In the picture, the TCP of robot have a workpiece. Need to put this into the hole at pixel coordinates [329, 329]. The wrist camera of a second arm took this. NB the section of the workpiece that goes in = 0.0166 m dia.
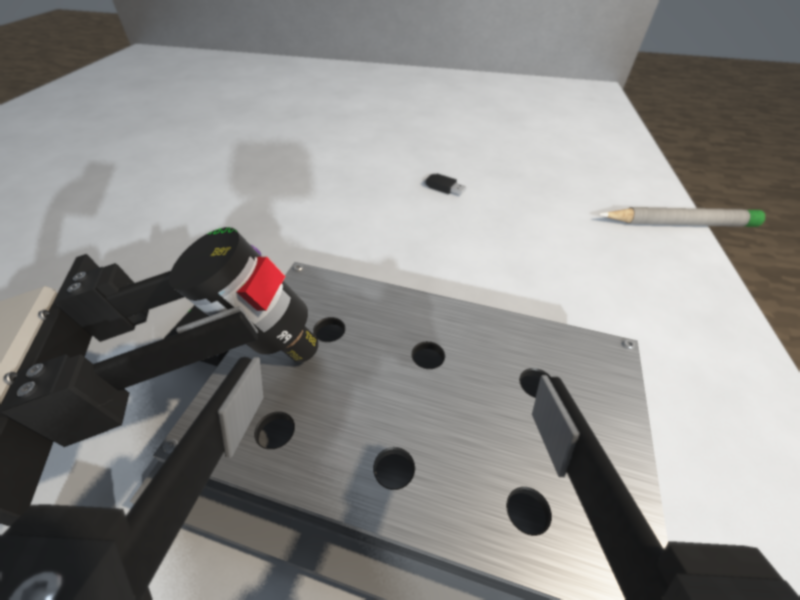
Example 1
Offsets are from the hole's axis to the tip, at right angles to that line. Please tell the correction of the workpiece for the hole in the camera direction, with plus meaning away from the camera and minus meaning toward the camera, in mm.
+14 mm
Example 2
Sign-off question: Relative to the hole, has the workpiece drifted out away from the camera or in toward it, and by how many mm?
In toward the camera, 14 mm
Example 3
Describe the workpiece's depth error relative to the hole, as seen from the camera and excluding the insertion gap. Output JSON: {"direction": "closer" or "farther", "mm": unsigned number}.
{"direction": "closer", "mm": 14}
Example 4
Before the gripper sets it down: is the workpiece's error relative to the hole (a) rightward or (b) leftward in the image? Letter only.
b
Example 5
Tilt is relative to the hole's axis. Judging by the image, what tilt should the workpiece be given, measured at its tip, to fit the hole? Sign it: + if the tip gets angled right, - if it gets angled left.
-23°
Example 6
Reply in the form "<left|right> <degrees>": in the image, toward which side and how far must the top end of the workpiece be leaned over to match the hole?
right 23
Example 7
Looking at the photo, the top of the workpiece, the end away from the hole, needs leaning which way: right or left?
right
